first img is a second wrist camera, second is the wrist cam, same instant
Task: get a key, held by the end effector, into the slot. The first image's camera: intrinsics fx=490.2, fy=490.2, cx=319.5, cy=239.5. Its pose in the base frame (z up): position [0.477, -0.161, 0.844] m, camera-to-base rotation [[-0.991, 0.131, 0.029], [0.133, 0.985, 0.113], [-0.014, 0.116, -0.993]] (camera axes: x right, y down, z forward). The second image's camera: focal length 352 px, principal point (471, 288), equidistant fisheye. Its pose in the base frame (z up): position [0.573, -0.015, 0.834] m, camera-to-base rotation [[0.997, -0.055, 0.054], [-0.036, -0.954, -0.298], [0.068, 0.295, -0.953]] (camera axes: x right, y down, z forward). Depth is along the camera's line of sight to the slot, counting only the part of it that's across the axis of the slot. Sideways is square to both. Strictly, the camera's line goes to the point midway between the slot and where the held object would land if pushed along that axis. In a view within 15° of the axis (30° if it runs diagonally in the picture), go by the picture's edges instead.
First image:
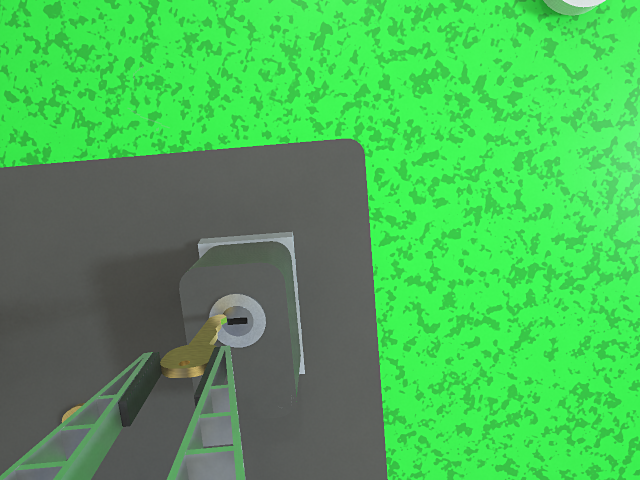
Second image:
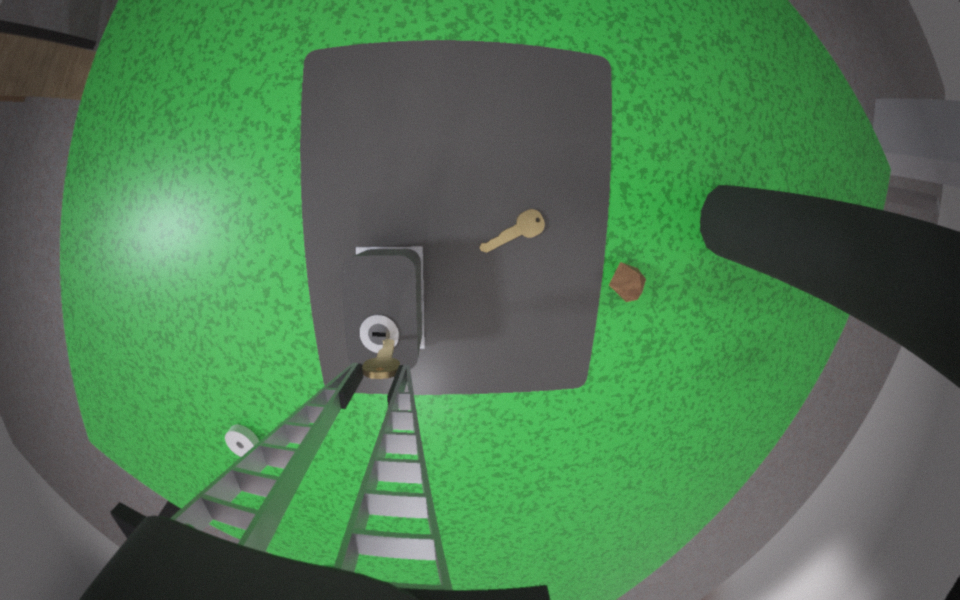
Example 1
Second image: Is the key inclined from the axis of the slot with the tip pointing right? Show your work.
Tip at (388, 340)
50 mm back along its center line: (379, 374)
If it were straight, that would be at (373, 374)
The difference has a component of 5.6 px right
At about 2.0 px/mm, that's 5.6 / 2.0 = 2.8 mm
Its rear end leans asin(2.8 / 50) = 3° that way, so its tip points left
Answer: No
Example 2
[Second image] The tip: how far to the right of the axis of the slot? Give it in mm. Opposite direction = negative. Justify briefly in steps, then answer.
Tip at (388, 340), slot at (379, 334)
Gap along the axis ≈ 2.5 mm
Pushed straight in, it lands at (389, 339)
Its miss has a component of 11.2 px right
Scale that way ≈ 1.56 px/mm
Offset = 11.2 / 1.56 = 7.2 mm
Answer: +7.2
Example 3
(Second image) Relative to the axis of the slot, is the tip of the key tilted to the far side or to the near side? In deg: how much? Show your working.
If it were straight, the key would be seen about 22° from end-on
It's seen about 21° from end-on
Its rear end leans 22 - 21 = 1° to the near side, so its tip points to the far side
Answer: Far side, 1°
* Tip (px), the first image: (221, 317)
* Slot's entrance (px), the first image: (237, 321)
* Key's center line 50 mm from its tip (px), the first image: (182, 371)
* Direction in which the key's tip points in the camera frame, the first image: [0.07, -0.22, 0.97]
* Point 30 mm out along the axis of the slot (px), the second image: (369, 351)
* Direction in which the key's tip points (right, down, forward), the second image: [-0.13, -0.20, 0.97]
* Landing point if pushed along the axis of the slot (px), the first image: (222, 315)
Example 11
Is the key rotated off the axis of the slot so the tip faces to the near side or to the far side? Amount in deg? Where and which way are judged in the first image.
Near side, 2°
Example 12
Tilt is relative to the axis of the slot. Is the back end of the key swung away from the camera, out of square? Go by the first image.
Yes
